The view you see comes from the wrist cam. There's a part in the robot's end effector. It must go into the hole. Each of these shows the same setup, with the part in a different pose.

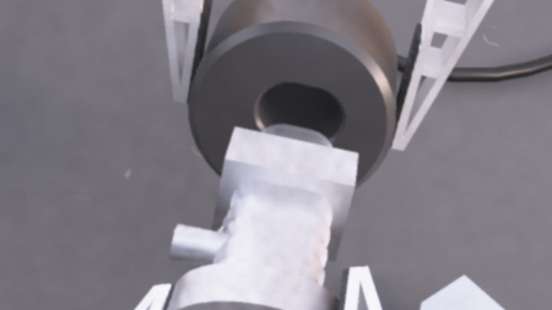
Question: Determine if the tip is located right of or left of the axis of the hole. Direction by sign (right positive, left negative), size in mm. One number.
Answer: +0.4

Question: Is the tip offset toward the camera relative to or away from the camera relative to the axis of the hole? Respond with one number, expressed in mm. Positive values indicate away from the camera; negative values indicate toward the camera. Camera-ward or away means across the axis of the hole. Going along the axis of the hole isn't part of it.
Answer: -0.7
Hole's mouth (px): [299, 115]

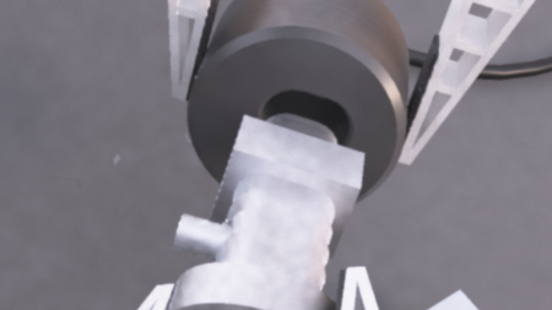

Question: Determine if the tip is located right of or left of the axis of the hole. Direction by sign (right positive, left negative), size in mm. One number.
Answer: -0.8

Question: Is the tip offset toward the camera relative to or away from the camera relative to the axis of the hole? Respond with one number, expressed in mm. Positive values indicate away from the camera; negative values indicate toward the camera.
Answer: +1.6
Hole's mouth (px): [305, 124]

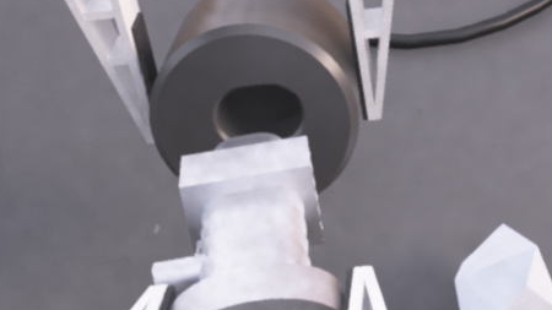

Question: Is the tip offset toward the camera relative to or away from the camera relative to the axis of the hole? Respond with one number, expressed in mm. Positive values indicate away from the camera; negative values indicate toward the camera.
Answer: +2.5
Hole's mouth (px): [259, 116]

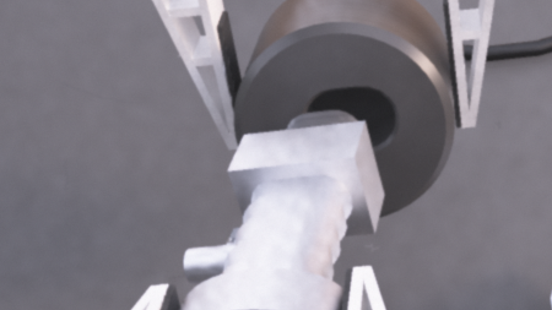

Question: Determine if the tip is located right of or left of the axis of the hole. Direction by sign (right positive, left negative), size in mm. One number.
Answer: -5.0

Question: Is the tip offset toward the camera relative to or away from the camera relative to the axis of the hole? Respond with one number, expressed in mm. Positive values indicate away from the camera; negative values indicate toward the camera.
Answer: +3.1
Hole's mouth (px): [350, 121]
